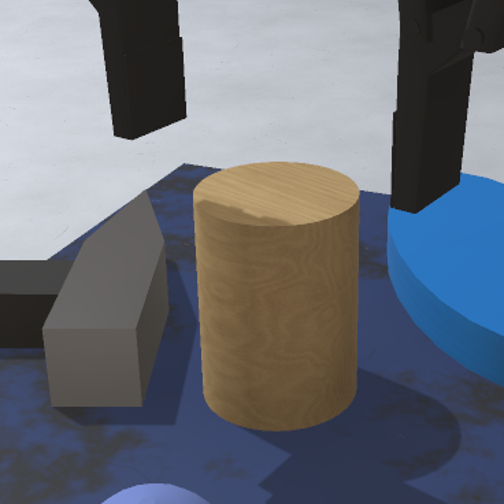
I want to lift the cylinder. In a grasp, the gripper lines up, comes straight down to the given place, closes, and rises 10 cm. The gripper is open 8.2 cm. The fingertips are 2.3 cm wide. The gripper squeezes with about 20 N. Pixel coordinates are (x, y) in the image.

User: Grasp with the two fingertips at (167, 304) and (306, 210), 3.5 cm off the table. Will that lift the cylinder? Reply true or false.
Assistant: false
